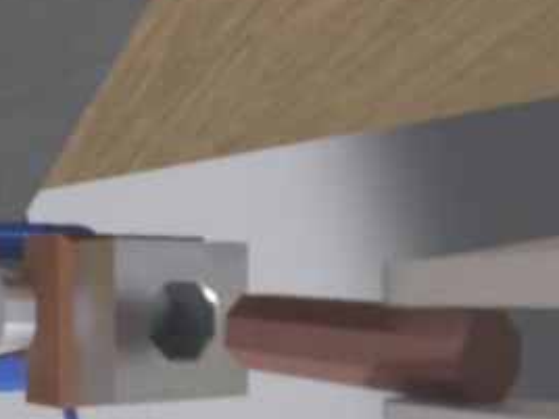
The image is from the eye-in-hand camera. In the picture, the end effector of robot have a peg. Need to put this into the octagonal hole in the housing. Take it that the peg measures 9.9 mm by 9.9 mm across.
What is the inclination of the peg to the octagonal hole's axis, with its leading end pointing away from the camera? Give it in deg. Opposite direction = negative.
-0.2
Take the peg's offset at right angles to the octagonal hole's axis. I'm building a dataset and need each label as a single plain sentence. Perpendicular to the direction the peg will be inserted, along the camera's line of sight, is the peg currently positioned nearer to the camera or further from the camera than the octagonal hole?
It is positioned further from the camera.
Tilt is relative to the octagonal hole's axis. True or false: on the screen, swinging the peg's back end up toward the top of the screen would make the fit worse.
False
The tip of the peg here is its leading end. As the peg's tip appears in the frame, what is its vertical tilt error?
Tip tilted up
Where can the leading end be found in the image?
[253, 330]
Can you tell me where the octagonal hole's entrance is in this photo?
[184, 320]
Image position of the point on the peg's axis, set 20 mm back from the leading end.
[355, 342]
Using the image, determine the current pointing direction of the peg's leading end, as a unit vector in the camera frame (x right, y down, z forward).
[-0.59, -0.05, 0.81]
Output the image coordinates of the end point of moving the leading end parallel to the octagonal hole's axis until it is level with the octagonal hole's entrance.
[189, 328]
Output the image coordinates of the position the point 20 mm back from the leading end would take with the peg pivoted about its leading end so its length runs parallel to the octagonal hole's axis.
[355, 334]
